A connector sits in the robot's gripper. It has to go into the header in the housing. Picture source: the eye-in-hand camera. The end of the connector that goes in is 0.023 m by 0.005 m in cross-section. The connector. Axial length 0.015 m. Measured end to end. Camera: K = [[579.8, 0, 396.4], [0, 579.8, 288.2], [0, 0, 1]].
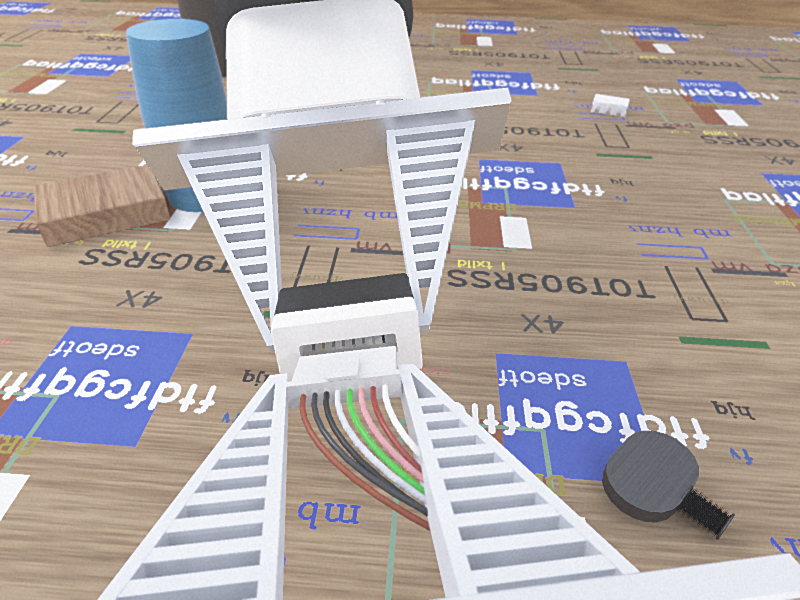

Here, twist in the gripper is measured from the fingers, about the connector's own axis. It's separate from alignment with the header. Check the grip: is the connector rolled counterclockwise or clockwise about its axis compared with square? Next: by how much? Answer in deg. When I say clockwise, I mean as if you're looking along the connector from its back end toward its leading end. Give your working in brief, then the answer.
Across its leading end, its midline runs from (301, 365) to (397, 354)
Square in the fingers, that would run from (300, 360) to (397, 359)
So it's rolled about 6° counterclockwise
=> 6° counterclockwise
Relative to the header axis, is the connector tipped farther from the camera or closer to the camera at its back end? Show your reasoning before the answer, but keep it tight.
Leading end at (349, 360)
10 mm back along its center line: (345, 381)
If it were straight, that would be at (349, 383)
The difference has a component of 2.9 px closer to the camera
At about 3.84 px/mm, that's 2.9 / 3.84 = 0.8 mm
Its back end leans asin(0.8 / 10) = 5° that way, so its leading end points farther from the camera
=> closer
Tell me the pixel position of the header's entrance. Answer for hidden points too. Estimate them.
(348, 349)
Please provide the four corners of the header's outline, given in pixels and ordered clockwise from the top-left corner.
(298, 345), (395, 333), (397, 353), (302, 365)
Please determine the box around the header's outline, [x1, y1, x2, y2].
[298, 333, 397, 365]
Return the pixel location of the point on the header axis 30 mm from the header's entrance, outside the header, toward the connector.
(351, 425)
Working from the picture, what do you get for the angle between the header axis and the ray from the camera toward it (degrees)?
30
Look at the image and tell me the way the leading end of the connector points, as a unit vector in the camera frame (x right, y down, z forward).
[0.00, -0.34, 0.94]
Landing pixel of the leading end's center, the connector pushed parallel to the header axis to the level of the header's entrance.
(348, 348)
